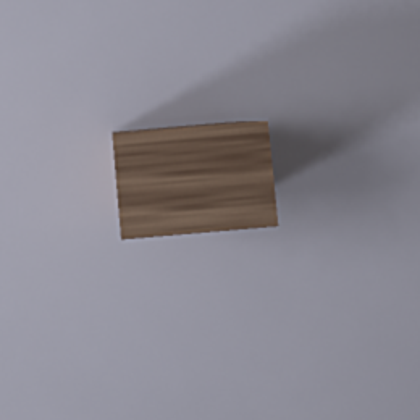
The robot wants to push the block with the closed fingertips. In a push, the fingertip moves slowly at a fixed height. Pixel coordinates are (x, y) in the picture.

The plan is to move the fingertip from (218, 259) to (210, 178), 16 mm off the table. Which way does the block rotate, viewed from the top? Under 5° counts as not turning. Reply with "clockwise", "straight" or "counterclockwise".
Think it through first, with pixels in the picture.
In the picture, it goes mostly up.
The center of mass is at (184, 172).
The push's line passes right of the center of mass.
Pushing up, right of the center of mass, turns it counterclockwise.
Answer: counterclockwise
